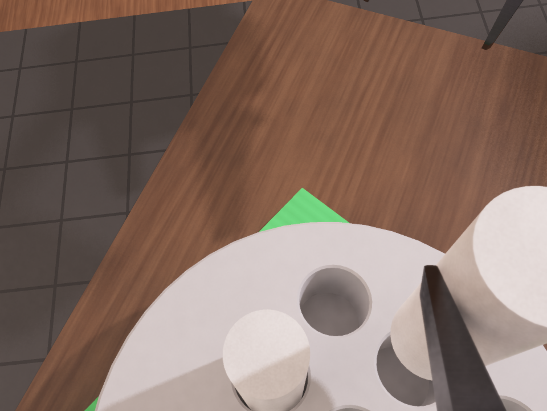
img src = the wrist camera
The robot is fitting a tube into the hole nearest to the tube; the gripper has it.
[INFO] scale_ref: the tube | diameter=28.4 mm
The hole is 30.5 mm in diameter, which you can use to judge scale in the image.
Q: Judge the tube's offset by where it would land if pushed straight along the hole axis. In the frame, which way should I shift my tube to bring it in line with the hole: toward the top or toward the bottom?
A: bottom
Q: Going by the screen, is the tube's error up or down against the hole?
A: The error is up on the screen.
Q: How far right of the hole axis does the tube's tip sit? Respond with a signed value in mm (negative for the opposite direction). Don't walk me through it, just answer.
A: -2.5
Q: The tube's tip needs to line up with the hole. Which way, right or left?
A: Right
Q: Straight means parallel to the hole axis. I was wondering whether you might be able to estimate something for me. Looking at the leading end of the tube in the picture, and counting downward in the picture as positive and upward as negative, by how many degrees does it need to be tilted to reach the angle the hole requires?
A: +2°
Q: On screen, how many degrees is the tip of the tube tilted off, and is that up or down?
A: 2°, up
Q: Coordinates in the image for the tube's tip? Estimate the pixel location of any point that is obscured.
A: [431, 337]
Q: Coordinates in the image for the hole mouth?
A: [414, 365]
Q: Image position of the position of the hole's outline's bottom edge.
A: [419, 406]
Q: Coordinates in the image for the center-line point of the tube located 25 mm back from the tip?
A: [453, 321]
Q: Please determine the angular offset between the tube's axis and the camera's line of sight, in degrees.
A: 19
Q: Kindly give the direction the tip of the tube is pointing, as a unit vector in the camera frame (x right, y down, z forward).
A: [0.03, 0.42, 0.90]
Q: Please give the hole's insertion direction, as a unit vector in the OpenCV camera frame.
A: [0.02, 0.46, 0.89]
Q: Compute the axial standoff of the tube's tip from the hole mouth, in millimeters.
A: 38.6
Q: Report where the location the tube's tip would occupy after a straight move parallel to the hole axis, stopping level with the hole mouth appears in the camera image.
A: [407, 358]
